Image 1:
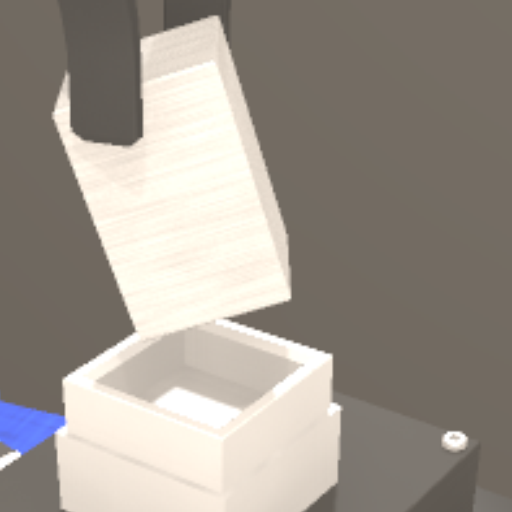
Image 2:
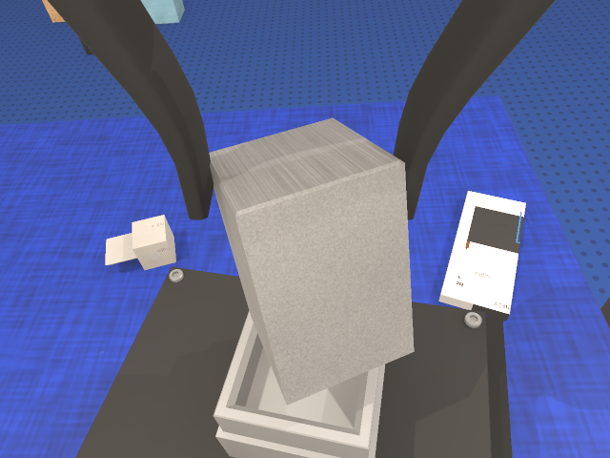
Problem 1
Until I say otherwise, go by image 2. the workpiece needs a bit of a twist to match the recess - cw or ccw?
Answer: cw
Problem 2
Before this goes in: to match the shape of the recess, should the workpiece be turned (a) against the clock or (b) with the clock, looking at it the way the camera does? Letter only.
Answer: b
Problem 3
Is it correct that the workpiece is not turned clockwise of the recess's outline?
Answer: Yes
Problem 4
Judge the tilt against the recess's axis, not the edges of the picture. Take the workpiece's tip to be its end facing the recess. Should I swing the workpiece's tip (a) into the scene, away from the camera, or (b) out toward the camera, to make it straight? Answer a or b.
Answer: a
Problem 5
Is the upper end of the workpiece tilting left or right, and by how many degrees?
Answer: Left, 3 degrees
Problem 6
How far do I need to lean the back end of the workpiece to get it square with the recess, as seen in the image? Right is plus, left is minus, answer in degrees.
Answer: 3°
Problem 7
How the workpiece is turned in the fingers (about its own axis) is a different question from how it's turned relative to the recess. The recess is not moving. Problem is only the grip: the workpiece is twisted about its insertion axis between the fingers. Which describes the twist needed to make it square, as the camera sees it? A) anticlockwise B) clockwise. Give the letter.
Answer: B
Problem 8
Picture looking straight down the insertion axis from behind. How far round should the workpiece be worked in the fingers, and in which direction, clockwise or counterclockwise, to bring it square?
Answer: 20° clockwise
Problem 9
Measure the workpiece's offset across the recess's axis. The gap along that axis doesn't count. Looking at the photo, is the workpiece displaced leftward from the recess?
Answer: No
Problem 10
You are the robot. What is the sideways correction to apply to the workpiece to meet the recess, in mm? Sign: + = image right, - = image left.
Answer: -7.3 mm
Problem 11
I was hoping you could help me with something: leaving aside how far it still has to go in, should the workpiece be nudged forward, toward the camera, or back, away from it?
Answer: back
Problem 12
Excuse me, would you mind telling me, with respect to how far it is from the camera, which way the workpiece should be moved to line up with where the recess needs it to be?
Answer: Farther from the camera
